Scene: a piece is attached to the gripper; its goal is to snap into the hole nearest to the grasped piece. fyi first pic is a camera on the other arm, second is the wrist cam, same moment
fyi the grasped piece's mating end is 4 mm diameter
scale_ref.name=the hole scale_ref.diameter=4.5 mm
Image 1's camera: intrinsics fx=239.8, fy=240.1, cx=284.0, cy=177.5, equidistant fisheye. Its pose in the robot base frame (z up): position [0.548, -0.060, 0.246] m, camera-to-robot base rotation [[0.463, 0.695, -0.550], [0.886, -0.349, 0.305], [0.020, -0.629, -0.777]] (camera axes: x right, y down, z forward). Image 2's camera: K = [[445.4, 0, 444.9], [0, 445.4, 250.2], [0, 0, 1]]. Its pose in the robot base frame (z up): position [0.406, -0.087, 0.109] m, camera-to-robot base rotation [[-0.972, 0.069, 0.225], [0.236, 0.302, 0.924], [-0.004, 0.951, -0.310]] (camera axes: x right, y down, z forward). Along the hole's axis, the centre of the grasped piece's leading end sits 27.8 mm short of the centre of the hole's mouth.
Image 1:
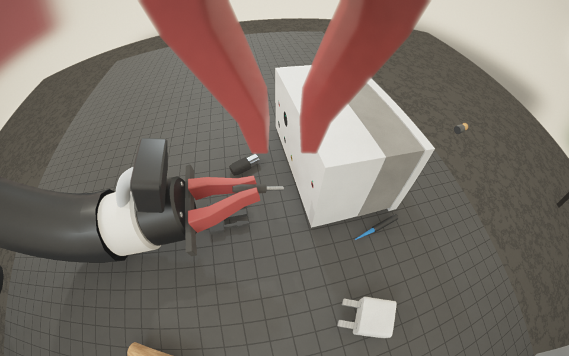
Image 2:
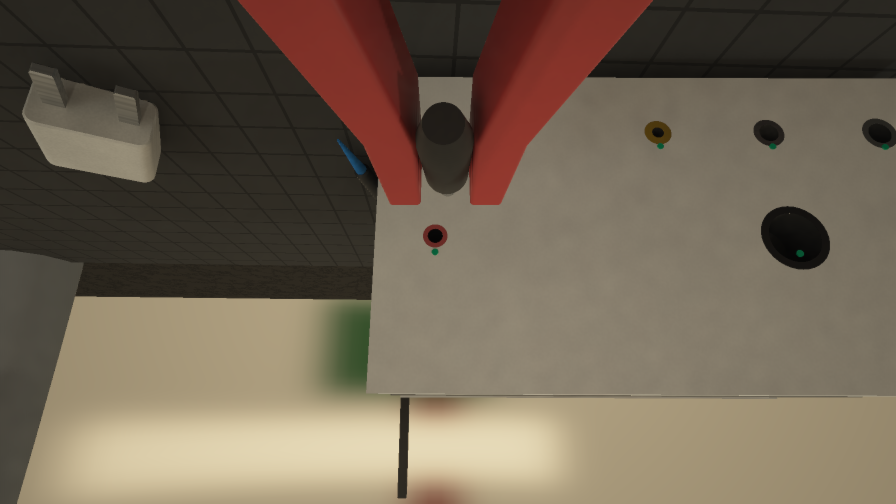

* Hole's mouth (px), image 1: (312, 184)
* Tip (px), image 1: (283, 188)
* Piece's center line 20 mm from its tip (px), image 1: (263, 188)
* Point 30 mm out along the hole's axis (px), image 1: (281, 190)
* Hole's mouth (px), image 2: (435, 235)
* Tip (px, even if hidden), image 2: (447, 188)
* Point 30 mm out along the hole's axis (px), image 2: (432, 191)
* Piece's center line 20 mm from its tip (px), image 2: (446, 170)
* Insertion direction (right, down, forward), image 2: [0.00, 0.31, 0.95]
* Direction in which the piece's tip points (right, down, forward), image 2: [0.02, 0.03, 1.00]
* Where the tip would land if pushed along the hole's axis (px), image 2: (447, 230)
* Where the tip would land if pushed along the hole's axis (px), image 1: (310, 183)
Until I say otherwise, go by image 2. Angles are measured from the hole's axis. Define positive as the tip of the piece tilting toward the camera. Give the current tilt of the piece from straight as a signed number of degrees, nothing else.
-16
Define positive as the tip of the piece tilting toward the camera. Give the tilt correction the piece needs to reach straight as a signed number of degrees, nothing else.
16
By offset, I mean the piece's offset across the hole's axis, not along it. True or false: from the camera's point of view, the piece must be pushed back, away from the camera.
False
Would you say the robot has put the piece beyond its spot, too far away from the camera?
Yes
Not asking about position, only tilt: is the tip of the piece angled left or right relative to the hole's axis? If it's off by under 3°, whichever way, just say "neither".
neither
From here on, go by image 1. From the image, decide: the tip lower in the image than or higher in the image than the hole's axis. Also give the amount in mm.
1.9 mm higher
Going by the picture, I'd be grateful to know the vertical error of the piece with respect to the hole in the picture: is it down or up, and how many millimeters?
Up, 1.9 mm
